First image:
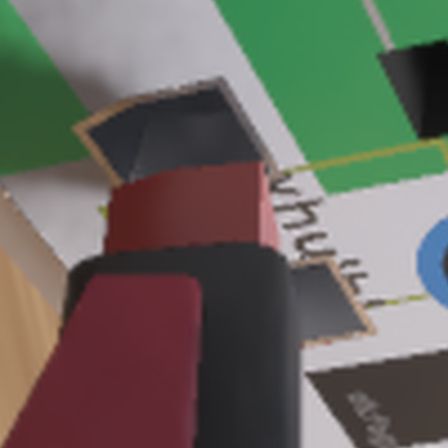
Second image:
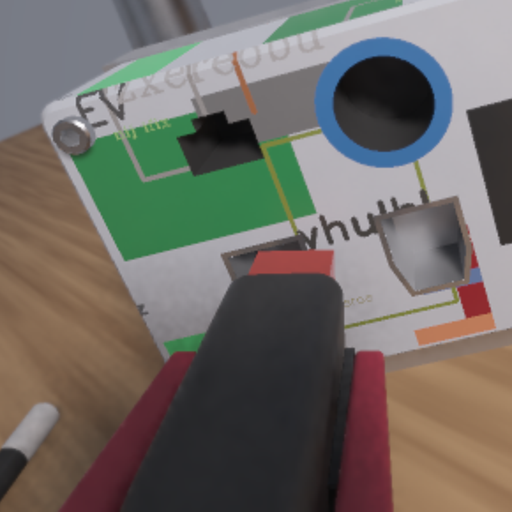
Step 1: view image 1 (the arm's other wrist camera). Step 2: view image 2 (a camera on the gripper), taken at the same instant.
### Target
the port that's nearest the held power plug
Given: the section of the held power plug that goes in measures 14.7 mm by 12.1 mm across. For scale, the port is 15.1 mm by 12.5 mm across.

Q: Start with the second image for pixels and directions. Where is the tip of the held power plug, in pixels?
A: (298, 291)

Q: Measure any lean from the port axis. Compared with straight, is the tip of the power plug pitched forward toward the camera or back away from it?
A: The tip is pitched back away from the camera.

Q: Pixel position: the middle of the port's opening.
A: (277, 285)

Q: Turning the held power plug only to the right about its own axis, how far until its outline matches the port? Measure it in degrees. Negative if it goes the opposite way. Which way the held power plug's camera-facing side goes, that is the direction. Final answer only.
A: -15

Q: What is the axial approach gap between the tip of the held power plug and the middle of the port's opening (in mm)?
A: 4 mm

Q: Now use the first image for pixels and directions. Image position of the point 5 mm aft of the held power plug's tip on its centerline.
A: (193, 247)

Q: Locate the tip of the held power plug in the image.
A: (196, 207)

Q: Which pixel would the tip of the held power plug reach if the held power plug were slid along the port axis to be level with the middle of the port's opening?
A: (204, 176)

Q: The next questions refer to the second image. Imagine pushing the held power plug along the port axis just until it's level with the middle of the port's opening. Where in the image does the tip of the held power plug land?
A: (302, 275)

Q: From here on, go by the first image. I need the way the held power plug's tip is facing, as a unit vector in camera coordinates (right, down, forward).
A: [-0.11, -0.71, 0.70]

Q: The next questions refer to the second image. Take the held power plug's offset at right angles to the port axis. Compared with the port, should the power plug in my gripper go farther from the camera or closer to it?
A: It should go farther from the camera.

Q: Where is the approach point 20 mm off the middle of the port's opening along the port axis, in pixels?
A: (246, 379)

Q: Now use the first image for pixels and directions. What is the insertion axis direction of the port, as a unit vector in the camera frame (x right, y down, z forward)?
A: [0.01, -0.69, 0.73]

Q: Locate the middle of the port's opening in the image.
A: (175, 145)

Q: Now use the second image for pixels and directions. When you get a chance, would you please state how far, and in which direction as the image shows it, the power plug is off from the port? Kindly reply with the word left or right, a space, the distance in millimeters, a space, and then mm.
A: right 4 mm

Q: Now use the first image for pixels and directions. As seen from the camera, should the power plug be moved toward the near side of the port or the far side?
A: near

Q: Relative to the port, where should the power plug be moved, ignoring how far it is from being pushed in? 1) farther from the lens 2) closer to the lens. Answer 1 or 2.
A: 2

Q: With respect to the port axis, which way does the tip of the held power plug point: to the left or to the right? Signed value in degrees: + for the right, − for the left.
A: -7
